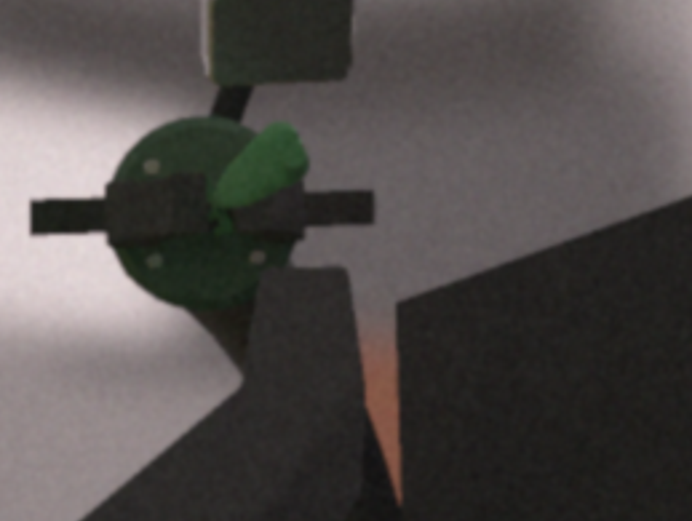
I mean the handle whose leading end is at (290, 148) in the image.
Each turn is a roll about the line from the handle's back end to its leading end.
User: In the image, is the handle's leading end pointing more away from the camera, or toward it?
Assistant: toward
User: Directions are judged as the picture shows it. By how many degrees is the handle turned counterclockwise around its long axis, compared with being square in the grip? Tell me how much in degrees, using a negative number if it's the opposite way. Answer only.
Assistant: 23
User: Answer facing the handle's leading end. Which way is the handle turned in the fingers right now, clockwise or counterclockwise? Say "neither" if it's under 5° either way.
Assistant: counterclockwise
